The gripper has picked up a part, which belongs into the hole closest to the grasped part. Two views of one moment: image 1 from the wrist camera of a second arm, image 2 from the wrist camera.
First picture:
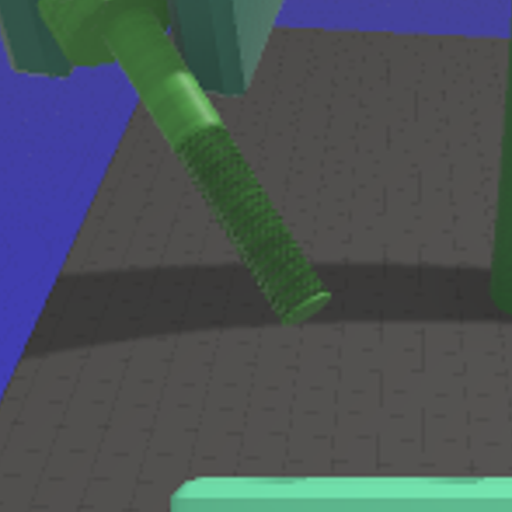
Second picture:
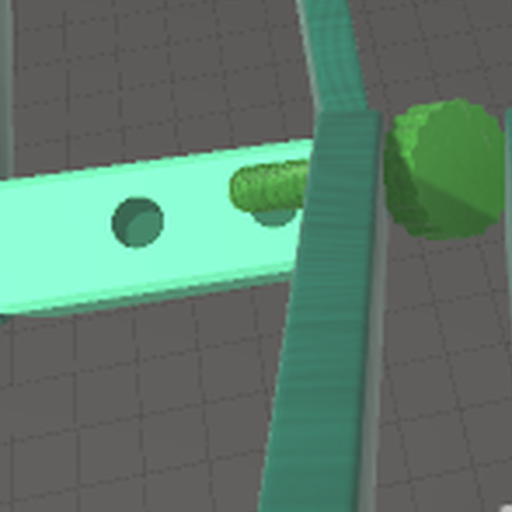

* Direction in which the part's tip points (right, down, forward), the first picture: [0.53, 0.84, -0.09]
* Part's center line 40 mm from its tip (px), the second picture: (455, 169)
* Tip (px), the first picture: (307, 311)
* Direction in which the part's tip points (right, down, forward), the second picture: [-0.66, 0.16, 0.73]
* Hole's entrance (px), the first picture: (272, 480)
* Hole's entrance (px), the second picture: (274, 202)
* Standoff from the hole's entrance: 17.2 mm
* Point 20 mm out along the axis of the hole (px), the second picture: (277, 187)
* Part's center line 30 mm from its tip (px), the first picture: (155, 69)
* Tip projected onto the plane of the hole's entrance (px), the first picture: (307, 480)
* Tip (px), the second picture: (246, 189)
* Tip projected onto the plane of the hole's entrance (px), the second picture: (246, 201)

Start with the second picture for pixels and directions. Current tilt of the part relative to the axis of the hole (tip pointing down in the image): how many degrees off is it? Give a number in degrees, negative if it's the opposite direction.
-1.2

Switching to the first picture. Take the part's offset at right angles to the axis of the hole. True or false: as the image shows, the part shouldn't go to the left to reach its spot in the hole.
False

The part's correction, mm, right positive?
-3.6 mm

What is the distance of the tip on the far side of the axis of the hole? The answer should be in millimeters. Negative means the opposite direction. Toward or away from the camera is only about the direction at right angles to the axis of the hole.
-0.9

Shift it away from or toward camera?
Away
